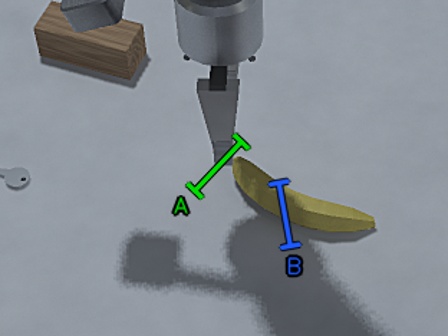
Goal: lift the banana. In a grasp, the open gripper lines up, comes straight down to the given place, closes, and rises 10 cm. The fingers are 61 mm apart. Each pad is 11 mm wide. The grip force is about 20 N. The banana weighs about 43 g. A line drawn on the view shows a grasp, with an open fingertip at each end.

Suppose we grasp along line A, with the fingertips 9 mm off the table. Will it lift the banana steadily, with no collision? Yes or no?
No
